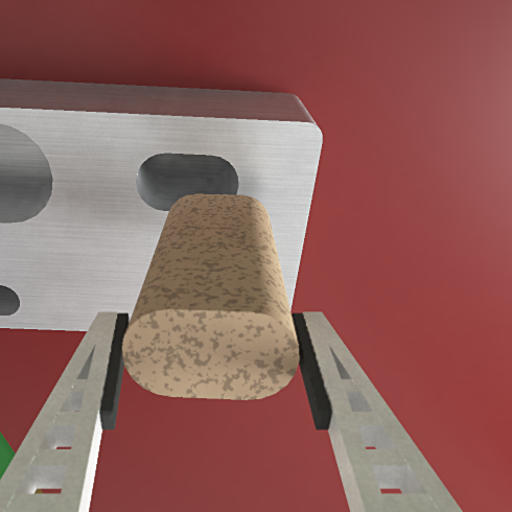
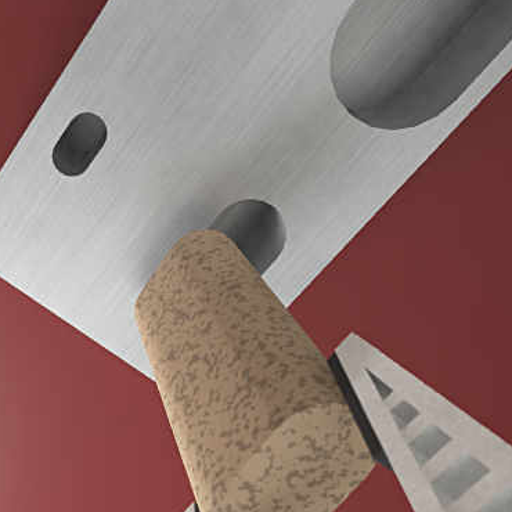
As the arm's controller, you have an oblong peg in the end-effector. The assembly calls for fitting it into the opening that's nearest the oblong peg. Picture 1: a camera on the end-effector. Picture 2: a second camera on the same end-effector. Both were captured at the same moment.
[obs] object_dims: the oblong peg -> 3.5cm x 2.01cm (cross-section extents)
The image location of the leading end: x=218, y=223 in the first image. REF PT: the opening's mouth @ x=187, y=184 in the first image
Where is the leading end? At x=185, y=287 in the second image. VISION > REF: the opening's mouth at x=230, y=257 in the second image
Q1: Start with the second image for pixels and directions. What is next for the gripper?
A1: Swing the oblong peg's back end 8° left and 4° closer to the camera, pivoting on its leading end. Roll it 3° clockwise, as seen from its back end. Shift the oblong peg 14 mm right and 1 mm closer to the camera. Then guide it straight in.
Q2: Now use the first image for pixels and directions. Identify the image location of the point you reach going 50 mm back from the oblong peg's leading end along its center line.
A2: x=214, y=280
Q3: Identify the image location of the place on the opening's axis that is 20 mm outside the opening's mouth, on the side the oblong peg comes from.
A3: x=187, y=207
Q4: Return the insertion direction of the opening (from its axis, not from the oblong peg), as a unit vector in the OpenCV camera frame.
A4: [0.00, -0.57, 0.82]
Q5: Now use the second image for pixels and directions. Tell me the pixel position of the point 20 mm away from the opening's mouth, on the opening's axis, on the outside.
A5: x=237, y=282
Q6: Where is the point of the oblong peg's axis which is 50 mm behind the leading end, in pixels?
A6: x=233, y=376
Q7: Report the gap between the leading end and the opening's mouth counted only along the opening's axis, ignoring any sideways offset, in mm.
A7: 14 mm
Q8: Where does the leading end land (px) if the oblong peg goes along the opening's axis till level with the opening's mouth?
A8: x=183, y=270
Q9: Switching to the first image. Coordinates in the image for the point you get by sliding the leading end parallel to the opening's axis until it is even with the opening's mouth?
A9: x=216, y=206
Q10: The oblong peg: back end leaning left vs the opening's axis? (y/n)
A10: yes
